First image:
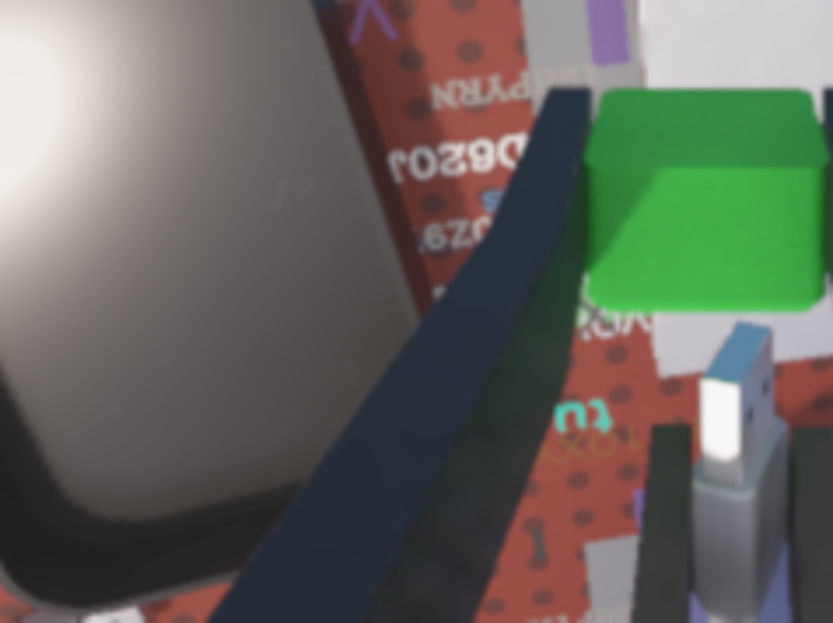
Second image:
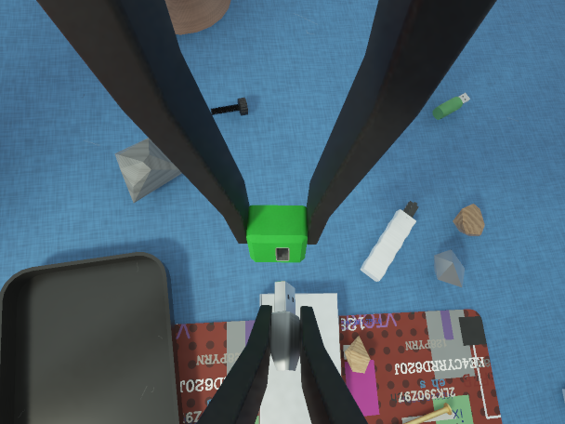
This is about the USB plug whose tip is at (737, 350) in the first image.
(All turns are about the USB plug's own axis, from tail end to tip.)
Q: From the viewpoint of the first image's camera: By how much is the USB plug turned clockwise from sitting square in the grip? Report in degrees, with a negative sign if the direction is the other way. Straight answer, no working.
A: 21

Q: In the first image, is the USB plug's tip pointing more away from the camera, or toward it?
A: toward

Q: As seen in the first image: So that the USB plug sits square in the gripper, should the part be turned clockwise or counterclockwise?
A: counterclockwise
